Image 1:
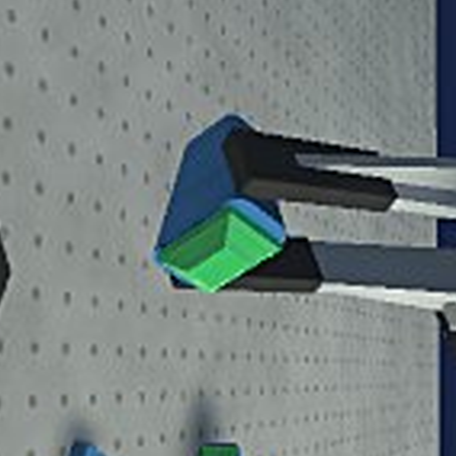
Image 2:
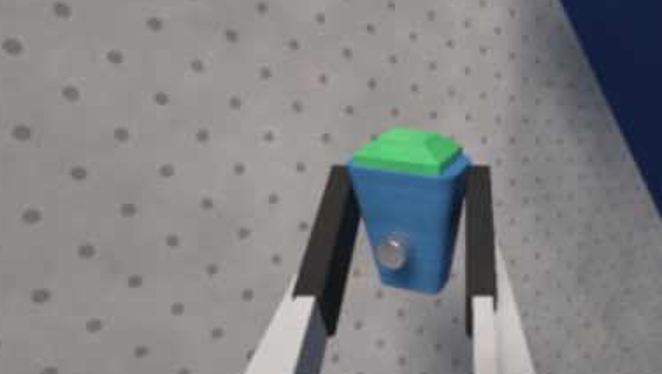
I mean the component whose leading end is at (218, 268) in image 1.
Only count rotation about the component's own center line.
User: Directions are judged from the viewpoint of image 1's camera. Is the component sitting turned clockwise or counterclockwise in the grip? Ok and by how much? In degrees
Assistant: Clockwise, 20°
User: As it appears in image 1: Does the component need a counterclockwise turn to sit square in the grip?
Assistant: Yes
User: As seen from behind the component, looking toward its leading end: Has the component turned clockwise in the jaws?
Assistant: No
